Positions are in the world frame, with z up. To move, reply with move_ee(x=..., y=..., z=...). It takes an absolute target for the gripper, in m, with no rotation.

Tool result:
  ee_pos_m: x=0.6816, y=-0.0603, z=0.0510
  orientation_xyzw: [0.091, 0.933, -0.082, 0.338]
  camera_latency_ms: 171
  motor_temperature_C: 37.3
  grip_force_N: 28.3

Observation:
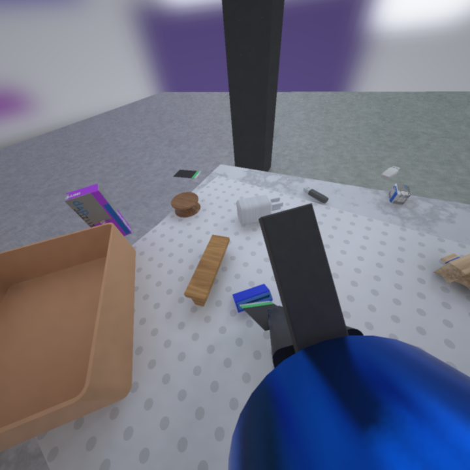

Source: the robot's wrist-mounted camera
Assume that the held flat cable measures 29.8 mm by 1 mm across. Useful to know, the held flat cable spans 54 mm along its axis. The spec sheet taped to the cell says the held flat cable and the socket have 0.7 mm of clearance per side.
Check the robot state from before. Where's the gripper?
x=0.6816, y=-0.0603, z=0.0510
